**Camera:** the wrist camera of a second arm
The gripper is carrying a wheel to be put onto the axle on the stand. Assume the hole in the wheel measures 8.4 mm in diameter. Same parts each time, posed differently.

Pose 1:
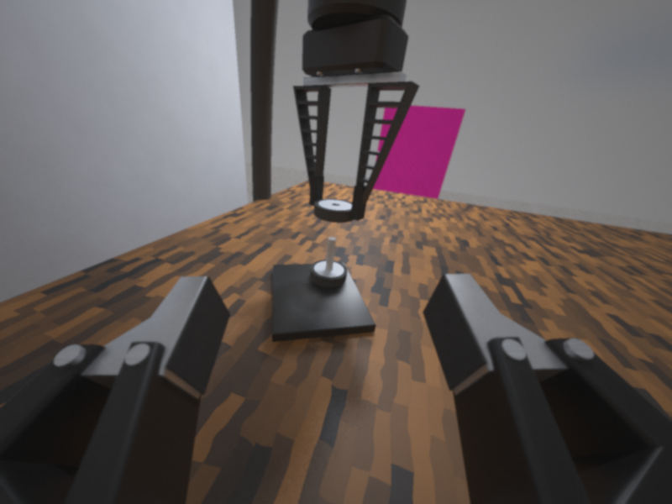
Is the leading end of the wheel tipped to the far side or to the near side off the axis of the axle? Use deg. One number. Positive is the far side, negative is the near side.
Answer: 0
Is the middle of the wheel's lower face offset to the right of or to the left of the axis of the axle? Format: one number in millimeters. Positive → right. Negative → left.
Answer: +0.1
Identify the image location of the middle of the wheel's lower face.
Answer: [334, 215]
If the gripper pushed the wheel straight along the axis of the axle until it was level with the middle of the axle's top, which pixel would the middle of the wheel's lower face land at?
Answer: [332, 239]
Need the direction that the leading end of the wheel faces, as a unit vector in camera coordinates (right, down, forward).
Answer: [-0.09, 0.88, 0.47]
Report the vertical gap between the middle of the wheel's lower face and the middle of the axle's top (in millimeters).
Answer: 24.7

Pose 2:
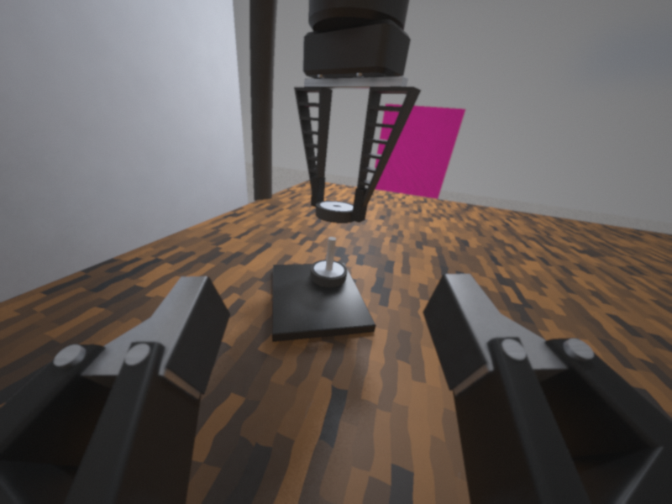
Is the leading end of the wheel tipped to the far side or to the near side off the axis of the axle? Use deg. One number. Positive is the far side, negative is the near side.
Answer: -2
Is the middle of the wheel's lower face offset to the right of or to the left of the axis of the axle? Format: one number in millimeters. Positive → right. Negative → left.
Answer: +1.5
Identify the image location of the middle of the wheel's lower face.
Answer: [336, 217]
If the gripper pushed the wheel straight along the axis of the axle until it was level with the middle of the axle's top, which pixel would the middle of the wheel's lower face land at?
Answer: [333, 238]
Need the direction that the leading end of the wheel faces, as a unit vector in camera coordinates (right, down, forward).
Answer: [-0.09, 0.90, 0.43]
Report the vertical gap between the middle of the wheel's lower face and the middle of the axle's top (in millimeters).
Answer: 23.1

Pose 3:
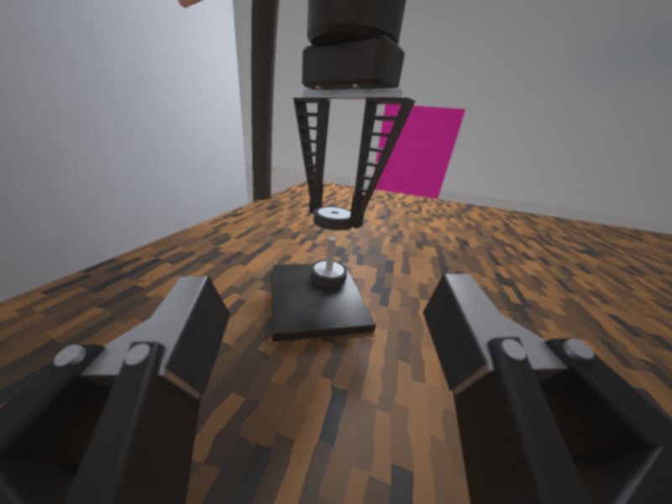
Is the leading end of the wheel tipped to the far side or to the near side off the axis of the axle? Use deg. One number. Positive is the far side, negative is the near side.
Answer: 0
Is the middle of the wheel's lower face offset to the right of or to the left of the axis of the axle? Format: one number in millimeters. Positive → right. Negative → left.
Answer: 0.0
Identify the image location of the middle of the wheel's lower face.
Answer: [333, 223]
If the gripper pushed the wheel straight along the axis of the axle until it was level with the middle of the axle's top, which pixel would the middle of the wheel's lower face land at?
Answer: [332, 238]
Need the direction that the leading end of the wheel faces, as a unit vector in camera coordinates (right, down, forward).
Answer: [-0.09, 0.88, 0.47]
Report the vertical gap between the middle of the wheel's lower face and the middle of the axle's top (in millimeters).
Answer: 16.5
